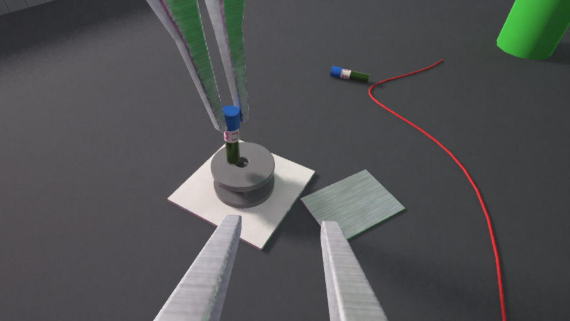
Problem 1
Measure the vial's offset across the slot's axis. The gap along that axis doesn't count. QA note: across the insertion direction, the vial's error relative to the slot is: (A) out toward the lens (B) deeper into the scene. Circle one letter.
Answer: A

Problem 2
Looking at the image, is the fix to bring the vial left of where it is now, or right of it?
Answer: The fix is to bring it right.

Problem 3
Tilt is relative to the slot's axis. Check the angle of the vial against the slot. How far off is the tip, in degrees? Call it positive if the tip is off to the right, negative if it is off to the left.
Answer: -2°

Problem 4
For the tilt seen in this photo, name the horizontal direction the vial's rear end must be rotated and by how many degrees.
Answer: Left, 2°
